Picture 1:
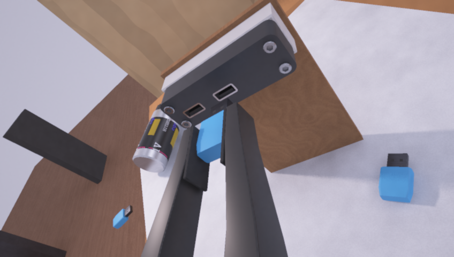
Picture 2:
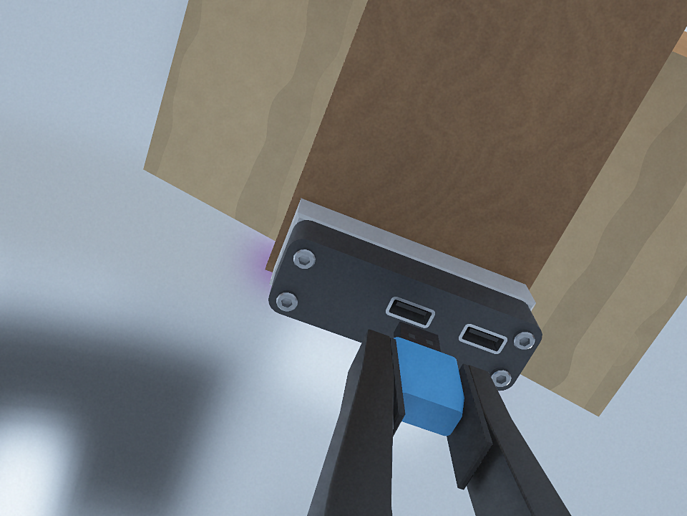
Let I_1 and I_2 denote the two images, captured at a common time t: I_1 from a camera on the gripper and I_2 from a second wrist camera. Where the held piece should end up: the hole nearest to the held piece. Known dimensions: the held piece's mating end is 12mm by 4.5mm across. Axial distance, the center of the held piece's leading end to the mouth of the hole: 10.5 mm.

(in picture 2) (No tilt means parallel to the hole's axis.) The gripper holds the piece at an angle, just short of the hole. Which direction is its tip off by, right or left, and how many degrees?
Right, 1.6 degrees

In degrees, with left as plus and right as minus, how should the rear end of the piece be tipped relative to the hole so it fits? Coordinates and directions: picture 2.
-1.6°

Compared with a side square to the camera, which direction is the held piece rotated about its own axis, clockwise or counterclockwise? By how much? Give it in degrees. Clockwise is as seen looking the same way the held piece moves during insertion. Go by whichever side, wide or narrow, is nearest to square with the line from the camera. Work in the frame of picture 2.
30.3 degrees clockwise

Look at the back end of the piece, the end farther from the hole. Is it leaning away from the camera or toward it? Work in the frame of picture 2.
Away

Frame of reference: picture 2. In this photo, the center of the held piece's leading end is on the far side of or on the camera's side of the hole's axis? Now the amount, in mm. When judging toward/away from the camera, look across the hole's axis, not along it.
1.1 mm to the far side
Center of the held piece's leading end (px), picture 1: [221, 105]
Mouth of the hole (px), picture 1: [225, 92]
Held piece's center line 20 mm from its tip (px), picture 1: [218, 131]
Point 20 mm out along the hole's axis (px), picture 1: [222, 117]
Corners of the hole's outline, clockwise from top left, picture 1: [214, 94], [231, 84], [236, 90], [219, 99]
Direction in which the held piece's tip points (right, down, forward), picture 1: [0.08, -0.71, 0.70]
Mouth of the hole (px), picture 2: [410, 312]
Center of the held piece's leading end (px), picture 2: [415, 333]
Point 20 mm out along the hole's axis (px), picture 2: [416, 349]
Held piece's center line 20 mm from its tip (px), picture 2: [421, 378]
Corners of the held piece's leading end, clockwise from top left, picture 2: [399, 320], [438, 334], [431, 346], [393, 332]
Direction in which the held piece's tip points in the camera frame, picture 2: [0.04, -0.45, 0.89]
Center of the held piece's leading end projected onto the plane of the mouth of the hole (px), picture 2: [412, 315]
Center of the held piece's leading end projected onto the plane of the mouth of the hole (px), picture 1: [222, 92]
